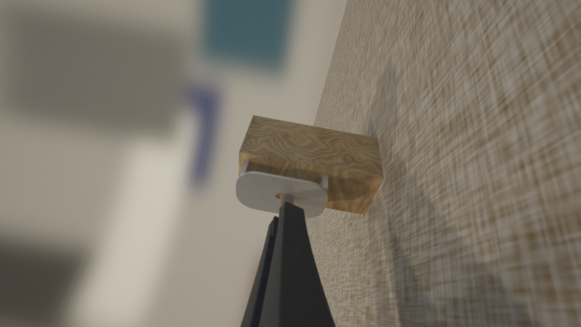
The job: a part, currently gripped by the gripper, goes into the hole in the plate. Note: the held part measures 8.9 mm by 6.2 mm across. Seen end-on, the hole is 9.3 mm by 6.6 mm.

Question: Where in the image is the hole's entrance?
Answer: [282, 196]

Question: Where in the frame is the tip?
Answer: [287, 198]

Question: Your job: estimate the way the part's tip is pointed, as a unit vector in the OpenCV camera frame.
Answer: [0.03, -0.55, 0.84]

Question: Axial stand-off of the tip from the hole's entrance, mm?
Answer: 0.8 mm

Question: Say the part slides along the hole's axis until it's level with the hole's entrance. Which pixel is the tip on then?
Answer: [287, 197]

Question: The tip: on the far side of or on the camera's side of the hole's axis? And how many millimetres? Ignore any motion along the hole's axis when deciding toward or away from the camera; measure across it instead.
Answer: 0.0 mm

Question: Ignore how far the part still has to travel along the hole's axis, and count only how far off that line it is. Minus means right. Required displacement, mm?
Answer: 3.1 mm

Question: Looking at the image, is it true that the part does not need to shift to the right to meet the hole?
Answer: Yes

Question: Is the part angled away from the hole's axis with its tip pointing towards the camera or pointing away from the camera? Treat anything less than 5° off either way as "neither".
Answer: away

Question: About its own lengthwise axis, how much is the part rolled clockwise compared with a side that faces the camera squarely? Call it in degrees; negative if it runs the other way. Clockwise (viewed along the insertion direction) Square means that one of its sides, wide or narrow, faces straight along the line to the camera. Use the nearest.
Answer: 25.1

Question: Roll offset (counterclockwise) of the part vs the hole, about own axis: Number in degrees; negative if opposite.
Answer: -19.7

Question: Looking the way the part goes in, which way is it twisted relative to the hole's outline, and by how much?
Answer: Clockwise, 19.7°

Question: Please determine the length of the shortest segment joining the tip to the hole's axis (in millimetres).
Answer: 3.1 mm
